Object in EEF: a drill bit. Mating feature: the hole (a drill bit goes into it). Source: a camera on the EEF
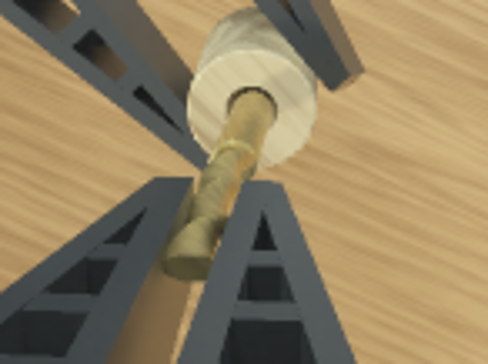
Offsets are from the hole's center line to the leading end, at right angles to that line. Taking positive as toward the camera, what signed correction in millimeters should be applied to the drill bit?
-1.3 mm
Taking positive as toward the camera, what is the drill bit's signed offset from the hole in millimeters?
+1.3 mm
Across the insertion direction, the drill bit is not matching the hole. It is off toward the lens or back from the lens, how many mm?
Toward the lens, 1.3 mm.
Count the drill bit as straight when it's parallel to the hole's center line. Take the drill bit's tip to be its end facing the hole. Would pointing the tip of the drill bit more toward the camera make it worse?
No
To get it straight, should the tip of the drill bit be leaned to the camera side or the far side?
Lean it 9° to the camera side.
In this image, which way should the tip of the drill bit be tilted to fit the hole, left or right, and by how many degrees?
Left, 2 degrees
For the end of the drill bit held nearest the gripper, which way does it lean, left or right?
left
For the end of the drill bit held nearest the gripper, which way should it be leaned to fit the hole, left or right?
right
